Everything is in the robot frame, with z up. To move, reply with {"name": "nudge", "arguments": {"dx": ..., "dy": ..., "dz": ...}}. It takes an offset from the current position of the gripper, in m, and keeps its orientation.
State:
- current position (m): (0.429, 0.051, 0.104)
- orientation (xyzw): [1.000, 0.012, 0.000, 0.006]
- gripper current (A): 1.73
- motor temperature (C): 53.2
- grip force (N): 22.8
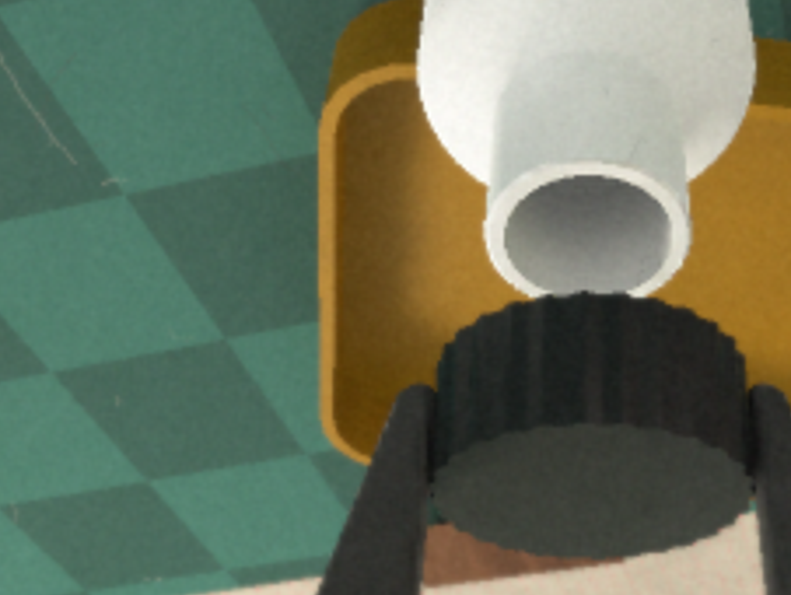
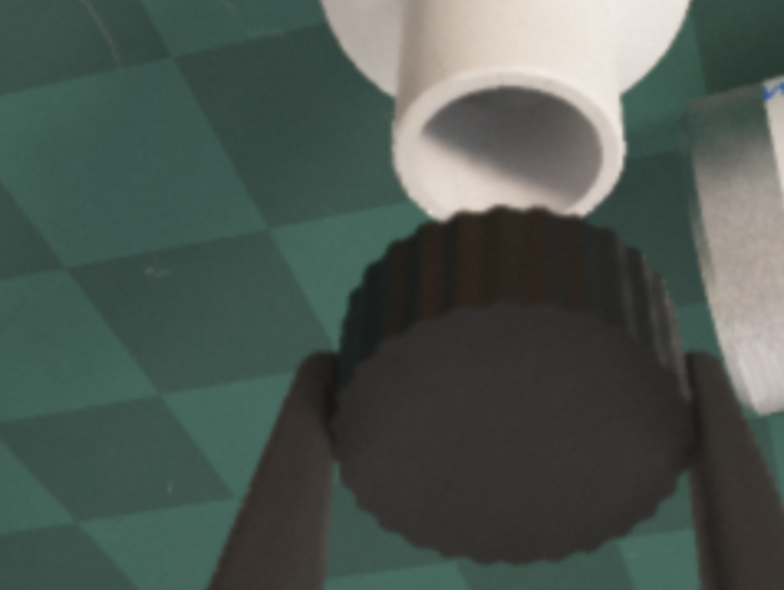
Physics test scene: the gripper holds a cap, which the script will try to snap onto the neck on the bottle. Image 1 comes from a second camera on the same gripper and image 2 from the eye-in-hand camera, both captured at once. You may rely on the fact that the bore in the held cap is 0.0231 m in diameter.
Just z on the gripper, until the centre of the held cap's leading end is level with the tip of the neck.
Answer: {"name": "nudge", "arguments": {"dx": 0.000, "dy": 0.000, "dz": -0.020}}
